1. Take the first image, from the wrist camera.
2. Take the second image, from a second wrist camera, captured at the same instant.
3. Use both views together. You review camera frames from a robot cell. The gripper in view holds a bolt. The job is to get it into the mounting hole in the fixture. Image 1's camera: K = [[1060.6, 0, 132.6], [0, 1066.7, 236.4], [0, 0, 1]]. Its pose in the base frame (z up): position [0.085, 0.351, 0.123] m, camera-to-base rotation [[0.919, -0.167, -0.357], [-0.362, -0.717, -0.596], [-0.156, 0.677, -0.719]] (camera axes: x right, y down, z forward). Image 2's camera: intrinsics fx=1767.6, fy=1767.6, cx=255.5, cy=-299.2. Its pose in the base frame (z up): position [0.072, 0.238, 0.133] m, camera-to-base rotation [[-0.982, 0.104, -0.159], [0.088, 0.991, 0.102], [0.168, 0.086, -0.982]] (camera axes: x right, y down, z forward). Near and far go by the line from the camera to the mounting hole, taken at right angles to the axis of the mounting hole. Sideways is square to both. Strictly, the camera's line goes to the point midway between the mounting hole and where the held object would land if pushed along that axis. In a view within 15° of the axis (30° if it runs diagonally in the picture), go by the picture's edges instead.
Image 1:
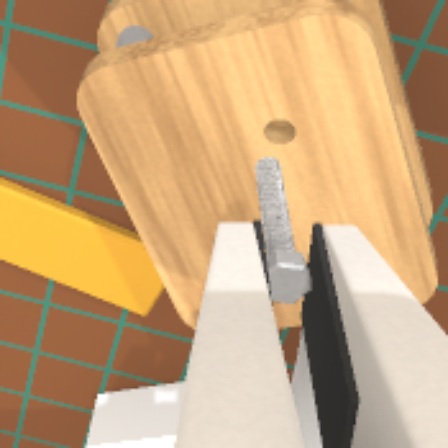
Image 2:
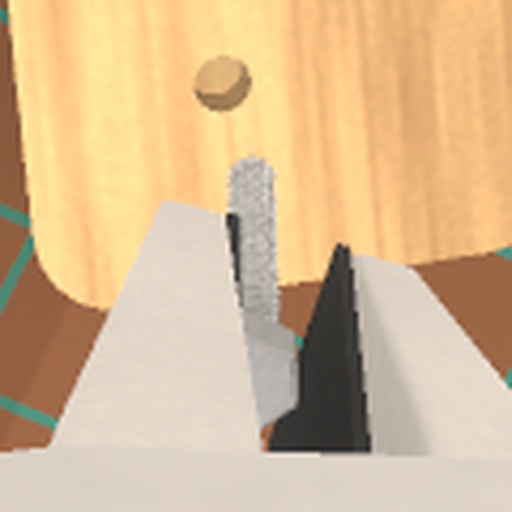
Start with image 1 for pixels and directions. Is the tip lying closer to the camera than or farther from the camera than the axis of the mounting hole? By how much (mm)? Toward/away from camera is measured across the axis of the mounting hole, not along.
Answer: Closer, 2.6 mm

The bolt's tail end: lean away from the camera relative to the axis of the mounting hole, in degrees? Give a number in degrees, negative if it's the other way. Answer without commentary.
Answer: -9

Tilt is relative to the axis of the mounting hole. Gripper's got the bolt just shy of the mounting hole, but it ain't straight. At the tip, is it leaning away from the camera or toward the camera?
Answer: Away

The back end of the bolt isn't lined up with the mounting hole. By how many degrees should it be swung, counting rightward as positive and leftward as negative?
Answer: -7°

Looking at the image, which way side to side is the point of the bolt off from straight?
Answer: Left
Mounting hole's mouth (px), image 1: x=279, y=132
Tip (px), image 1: x=267, y=167
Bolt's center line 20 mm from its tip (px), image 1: x=283, y=271
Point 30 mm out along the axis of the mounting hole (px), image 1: x=263, y=311
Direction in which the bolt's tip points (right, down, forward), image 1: [0.03, -0.56, 0.83]
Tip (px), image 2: x=251, y=177
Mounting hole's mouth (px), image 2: x=222, y=83
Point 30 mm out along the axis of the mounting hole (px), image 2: x=311, y=260
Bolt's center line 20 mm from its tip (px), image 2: x=251, y=360
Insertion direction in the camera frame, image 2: [-0.17, -0.09, 0.98]
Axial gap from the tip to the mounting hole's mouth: 10.2 mm
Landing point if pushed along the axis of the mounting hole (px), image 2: x=227, y=124
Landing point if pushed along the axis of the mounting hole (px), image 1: x=273, y=113
